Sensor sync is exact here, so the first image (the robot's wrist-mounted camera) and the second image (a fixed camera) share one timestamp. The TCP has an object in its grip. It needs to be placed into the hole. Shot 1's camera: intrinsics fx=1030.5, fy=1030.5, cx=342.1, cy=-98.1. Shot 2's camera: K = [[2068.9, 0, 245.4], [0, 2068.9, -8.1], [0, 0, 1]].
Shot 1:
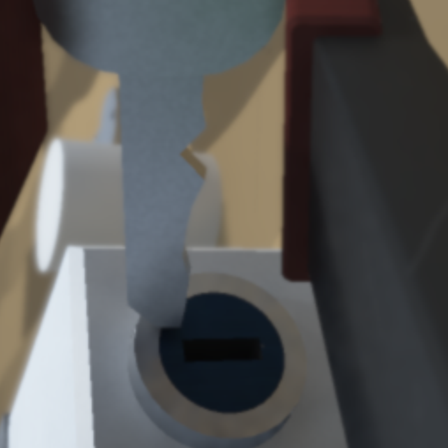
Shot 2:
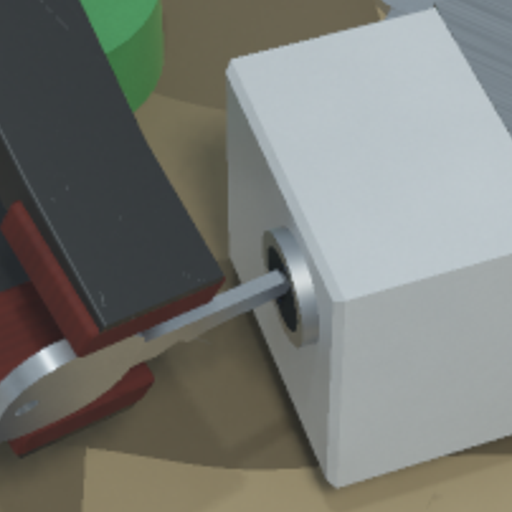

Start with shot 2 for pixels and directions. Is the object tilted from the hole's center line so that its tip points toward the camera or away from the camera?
Away

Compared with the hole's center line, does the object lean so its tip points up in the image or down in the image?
Up

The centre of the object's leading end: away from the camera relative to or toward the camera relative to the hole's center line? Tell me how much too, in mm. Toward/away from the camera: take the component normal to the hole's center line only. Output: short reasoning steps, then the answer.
Shot 2: tip at (284, 283), hole at (282, 289)
Shot 1: tip at (169, 319), hole at (222, 349)
Let g be the gap along the axis, d the offset away from shot 2's camera, and s the offset downward in shot 2
s ≈ -0.8 mm
In shot 2 it looks -0.6 mm out along the axis: 0.98 g + 0.21 d = -0.6
In shot 1 it looks -6.9 mm across the axis (right is positive): 1.0 d + 0.05 s = -6.9
Solving: g = 0.9 mm, d = -6.9 mm
Answer: 6.9 mm toward

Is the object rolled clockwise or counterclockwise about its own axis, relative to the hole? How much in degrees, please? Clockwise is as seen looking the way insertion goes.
15 degrees clockwise

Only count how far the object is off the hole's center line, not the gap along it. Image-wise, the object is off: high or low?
High

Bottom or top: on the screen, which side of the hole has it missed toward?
top

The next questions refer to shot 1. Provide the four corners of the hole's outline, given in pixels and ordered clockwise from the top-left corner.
(181, 339), (258, 337), (263, 360), (184, 362)

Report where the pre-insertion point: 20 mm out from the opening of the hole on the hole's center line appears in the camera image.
(277, 239)

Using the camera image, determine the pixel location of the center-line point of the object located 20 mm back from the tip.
(166, 167)

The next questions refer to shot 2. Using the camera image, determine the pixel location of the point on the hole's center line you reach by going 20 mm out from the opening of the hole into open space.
(169, 320)

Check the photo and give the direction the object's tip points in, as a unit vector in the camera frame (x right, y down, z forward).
[0.77, -0.25, 0.59]

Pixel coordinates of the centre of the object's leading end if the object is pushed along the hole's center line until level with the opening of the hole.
(289, 281)

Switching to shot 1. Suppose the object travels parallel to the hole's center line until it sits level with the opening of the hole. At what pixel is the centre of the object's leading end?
(167, 324)

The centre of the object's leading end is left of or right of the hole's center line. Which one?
Left

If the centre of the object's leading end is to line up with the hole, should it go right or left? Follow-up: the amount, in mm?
6.9 mm right
